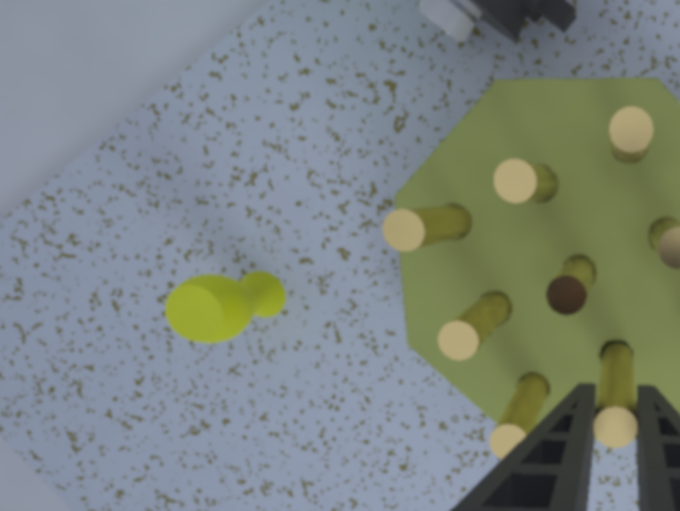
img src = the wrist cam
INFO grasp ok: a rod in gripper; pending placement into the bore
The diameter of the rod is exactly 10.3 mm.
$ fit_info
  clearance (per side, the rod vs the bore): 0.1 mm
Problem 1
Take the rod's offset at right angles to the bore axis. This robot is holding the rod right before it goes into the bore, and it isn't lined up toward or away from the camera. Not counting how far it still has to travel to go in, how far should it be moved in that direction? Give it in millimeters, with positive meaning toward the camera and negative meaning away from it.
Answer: +1 mm

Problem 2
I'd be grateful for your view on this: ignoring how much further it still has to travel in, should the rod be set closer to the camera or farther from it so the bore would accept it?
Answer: closer

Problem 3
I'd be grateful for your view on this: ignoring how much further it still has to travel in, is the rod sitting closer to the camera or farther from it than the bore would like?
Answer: farther
